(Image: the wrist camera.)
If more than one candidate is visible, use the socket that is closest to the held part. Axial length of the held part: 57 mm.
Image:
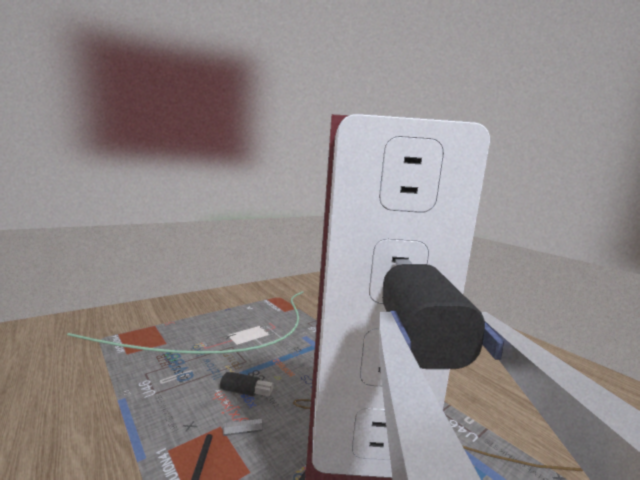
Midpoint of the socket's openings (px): [398, 273]
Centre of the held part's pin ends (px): [401, 273]
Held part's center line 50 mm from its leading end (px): [437, 327]
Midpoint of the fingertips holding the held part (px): [431, 318]
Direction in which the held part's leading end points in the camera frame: [0.00, -0.25, 0.97]
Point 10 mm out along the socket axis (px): [403, 280]
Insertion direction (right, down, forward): [0.01, -0.23, 0.97]
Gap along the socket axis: 1 mm
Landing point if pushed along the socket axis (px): [400, 273]
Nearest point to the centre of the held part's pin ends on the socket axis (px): [399, 273]

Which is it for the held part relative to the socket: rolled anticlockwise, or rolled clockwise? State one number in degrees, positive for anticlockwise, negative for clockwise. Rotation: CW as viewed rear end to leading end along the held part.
4

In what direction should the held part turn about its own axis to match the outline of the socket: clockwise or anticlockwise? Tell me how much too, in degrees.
Clockwise, 4°

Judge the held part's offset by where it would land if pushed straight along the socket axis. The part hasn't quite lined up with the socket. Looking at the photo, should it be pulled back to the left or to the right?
It should be pulled back to the left.

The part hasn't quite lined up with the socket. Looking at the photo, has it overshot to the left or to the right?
It has overshot to the right.
